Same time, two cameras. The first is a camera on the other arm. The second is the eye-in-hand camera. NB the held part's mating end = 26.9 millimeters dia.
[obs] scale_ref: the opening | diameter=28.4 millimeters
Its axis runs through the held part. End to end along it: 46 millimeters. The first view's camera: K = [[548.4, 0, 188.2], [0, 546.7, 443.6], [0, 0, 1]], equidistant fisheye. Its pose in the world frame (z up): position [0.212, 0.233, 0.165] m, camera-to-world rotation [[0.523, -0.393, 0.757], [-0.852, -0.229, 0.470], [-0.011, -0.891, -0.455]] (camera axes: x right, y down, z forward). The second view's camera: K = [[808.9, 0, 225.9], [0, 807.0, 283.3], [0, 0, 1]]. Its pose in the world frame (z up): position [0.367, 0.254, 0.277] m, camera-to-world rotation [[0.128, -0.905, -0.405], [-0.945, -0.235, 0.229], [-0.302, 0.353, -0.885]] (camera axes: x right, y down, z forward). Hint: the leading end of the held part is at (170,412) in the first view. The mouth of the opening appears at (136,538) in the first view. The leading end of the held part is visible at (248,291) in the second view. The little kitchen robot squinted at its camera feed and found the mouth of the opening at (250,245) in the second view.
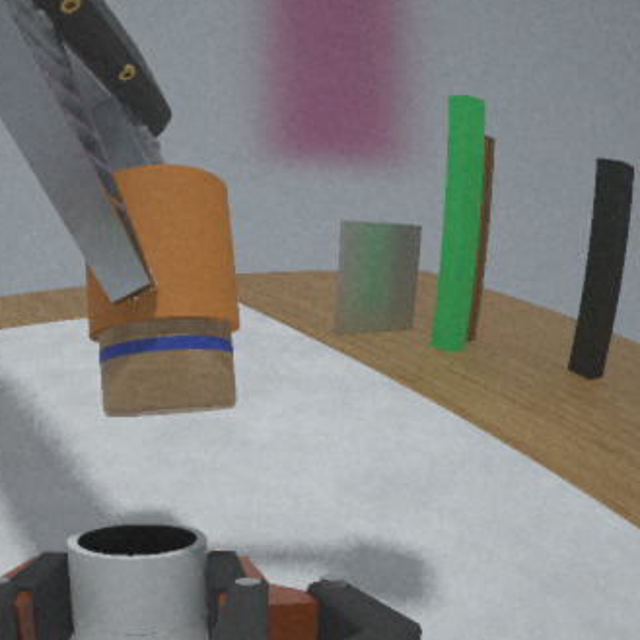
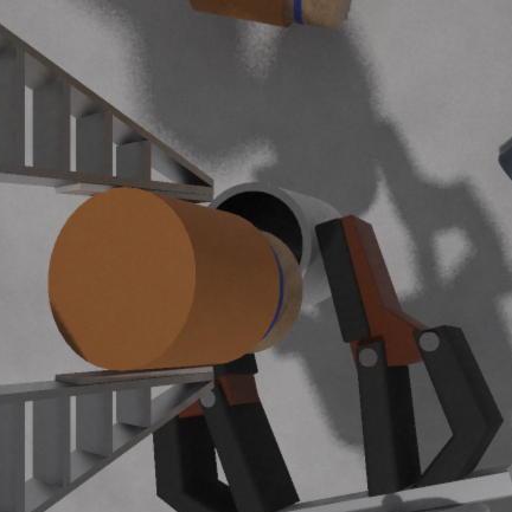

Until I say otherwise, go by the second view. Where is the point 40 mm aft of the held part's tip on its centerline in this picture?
(140,280)
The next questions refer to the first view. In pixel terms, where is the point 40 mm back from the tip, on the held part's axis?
(157,224)
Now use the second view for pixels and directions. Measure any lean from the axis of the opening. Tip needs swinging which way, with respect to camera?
Away from the camera.
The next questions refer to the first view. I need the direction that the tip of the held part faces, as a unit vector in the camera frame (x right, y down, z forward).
[0.07, 1.00, 0.02]
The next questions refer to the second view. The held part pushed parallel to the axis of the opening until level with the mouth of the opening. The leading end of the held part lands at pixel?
(297,290)
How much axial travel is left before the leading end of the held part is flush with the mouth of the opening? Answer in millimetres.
30.0 mm
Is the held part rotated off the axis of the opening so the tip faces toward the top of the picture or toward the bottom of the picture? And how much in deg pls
Down, 3 degrees
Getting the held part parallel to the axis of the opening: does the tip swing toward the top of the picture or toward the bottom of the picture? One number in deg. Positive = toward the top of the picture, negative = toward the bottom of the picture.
3
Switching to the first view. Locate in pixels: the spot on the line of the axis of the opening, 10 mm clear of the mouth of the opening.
(135,496)
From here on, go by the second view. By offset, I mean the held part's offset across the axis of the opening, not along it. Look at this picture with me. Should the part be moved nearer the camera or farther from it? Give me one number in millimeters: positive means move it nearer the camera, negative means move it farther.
-13.2 mm
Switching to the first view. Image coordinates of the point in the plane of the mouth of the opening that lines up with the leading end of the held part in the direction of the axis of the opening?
(173,556)
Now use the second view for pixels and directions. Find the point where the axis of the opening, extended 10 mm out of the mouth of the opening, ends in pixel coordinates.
(234,244)
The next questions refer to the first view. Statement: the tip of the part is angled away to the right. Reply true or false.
true
